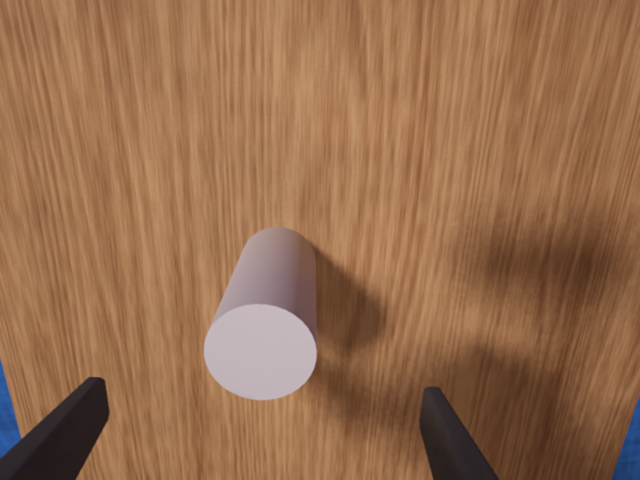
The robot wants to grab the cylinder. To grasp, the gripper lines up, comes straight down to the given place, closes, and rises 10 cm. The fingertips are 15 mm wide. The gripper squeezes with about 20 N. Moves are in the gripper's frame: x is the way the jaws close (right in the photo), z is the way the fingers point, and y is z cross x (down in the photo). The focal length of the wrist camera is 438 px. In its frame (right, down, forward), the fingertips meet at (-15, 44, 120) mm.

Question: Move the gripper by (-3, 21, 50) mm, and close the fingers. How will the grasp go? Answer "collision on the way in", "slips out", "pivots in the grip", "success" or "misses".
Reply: slips out

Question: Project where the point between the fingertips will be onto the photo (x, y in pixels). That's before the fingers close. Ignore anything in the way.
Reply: (272, 358)

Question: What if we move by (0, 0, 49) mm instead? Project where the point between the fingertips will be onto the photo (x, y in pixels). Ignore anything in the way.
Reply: (280, 312)

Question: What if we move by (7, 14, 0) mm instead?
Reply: (289, 440)

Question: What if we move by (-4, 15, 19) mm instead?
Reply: (259, 398)

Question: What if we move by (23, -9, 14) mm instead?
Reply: (348, 347)

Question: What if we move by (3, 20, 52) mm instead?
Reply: (286, 352)
